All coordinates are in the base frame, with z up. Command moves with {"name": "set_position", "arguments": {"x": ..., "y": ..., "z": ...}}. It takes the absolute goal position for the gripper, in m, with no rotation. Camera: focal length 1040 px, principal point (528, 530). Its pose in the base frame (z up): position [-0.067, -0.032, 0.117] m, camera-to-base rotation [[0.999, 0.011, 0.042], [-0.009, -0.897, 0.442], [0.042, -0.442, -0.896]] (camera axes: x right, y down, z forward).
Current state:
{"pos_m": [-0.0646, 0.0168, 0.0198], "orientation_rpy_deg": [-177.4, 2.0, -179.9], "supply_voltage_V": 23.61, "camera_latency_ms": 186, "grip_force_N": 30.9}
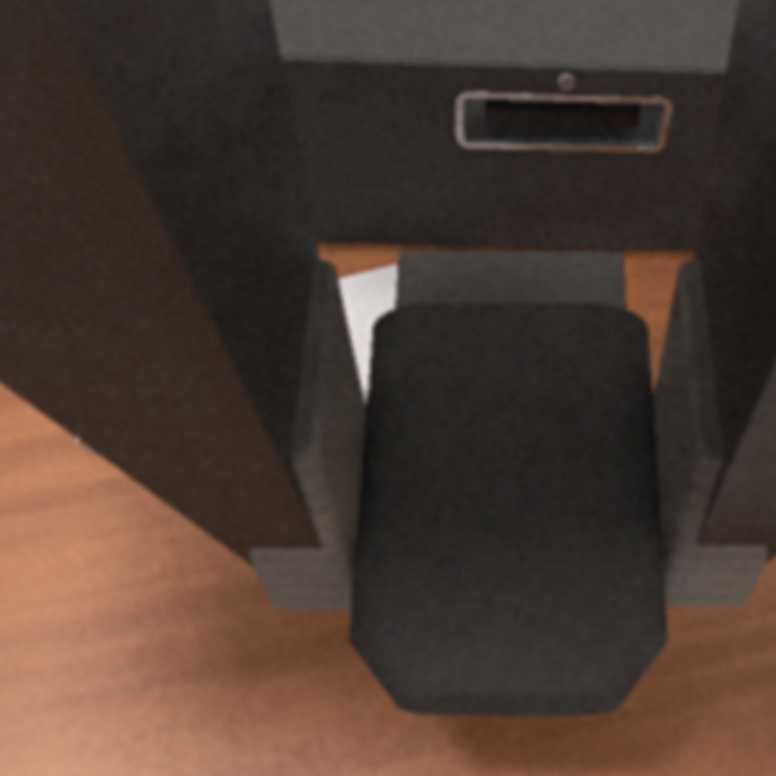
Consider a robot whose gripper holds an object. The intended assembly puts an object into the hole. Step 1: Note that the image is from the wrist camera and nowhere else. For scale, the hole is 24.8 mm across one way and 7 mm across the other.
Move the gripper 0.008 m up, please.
{"name": "set_position", "arguments": {"x": -0.0646, "y": 0.0168, "z": 0.0278}}
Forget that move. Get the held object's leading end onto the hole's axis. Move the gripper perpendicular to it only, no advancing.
{"name": "set_position", "arguments": {"x": -0.0580, "y": 0.0168, "z": 0.0159}}
